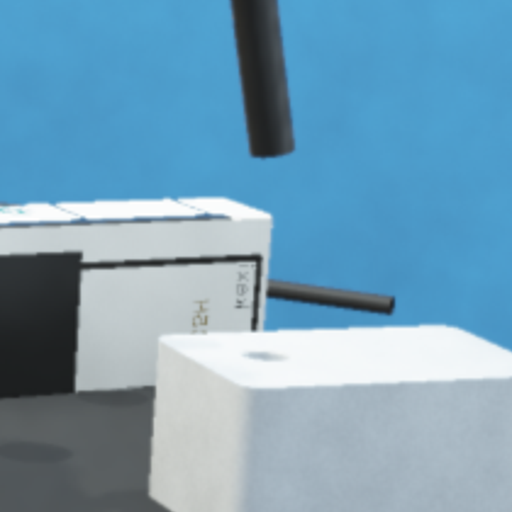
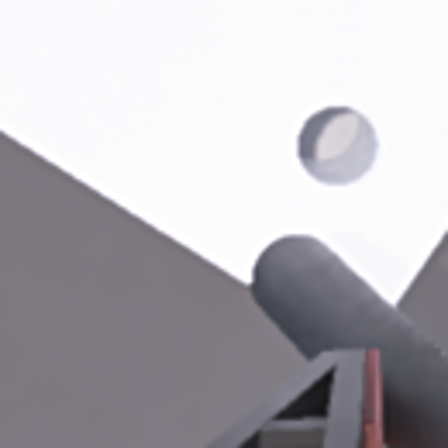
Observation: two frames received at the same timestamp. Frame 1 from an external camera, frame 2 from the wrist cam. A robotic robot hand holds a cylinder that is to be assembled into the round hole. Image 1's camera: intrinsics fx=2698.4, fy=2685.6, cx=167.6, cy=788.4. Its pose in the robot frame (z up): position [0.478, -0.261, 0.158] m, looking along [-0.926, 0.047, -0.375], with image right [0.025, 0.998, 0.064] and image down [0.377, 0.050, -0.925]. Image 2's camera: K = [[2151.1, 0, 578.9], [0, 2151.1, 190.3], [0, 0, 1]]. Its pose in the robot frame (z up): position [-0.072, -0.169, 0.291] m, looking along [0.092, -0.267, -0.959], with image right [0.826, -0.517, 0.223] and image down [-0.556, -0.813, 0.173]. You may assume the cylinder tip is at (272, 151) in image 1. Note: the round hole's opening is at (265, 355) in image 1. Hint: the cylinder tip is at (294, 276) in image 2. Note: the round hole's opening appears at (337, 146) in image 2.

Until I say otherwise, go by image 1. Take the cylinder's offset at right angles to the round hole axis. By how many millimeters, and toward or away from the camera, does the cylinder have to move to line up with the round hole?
11.4 mm toward the camera.
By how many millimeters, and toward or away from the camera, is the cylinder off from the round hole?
11.4 mm away from the camera.
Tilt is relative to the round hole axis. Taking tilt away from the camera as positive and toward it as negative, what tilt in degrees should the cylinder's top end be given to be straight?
+8°
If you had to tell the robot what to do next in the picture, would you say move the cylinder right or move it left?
I'd say move it right.
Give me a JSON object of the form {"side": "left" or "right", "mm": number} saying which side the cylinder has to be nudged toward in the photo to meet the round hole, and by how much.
{"side": "right", "mm": 1.9}
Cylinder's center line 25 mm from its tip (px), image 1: (257, 29)
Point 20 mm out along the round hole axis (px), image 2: (358, 173)
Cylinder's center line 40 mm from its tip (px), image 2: (433, 417)
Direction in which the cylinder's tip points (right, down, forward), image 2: [-0.42, -0.27, 0.87]
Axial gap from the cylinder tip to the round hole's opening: 39.8 mm
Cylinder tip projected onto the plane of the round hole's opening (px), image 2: (262, 206)
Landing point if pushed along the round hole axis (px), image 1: (257, 342)
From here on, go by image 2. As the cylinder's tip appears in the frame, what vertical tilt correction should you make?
Tip tilted down
